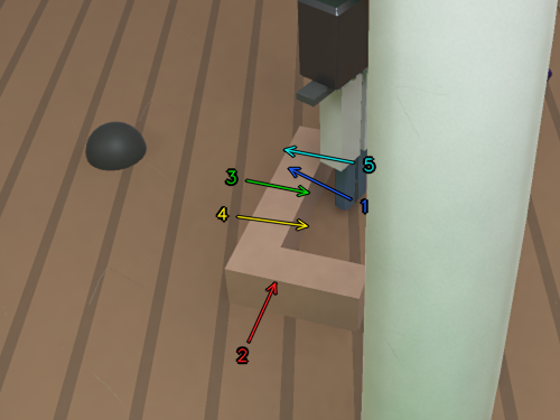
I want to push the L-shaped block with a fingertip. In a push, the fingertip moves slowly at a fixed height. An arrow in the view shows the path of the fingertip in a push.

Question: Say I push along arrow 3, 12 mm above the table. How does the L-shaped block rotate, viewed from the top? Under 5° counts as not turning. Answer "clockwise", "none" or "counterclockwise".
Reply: clockwise
